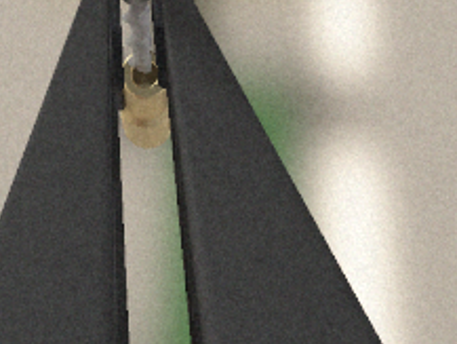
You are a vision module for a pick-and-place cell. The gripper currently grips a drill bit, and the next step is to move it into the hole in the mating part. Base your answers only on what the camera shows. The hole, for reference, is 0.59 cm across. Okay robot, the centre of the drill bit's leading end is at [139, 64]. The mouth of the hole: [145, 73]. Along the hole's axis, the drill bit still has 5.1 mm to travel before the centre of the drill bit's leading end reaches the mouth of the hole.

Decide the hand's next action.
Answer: Move the drill bit 1.0 mm to the right and 0.6 mm toward the viewer. Then push it straight in.
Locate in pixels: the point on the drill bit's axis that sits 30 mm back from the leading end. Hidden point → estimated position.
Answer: [136, 15]
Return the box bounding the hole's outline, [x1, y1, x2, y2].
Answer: [131, 60, 158, 87]
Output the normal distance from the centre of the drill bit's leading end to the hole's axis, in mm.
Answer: 1.2 mm
